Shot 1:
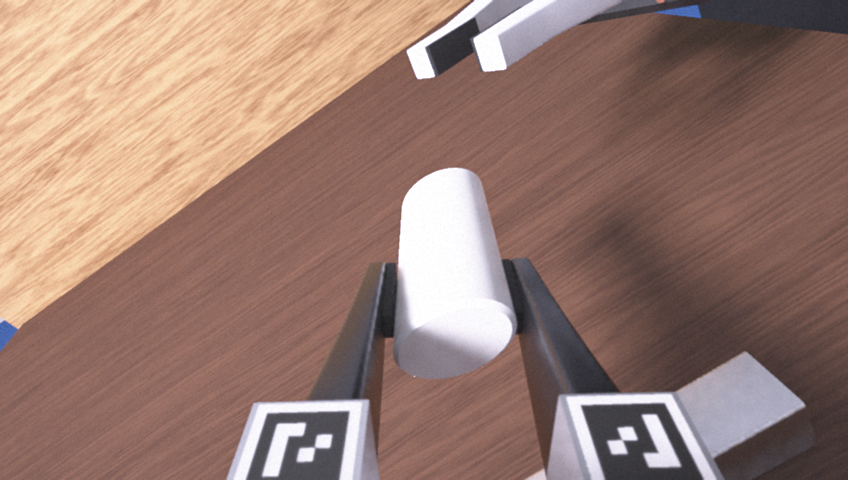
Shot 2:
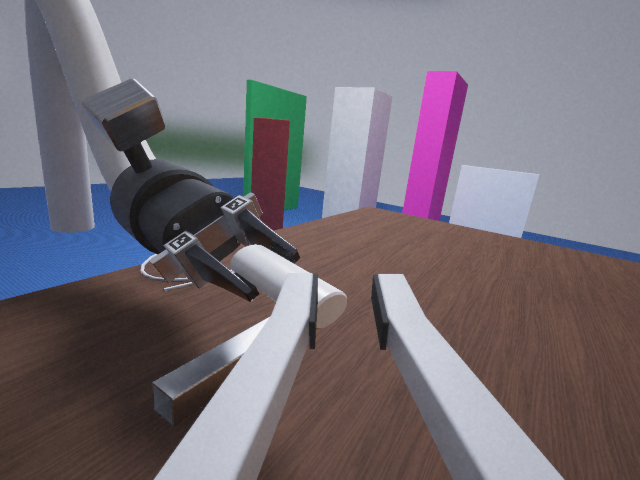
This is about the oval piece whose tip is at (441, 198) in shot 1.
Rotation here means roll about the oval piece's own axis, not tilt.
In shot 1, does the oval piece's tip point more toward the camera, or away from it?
Away
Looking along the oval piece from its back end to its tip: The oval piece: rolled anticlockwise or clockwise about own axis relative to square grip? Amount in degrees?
30 degrees anticlockwise
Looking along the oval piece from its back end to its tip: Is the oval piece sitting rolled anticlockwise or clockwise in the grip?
Anticlockwise
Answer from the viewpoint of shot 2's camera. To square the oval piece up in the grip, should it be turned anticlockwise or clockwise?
Anticlockwise
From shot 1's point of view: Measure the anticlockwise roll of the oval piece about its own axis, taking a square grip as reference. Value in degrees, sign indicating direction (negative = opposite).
+30
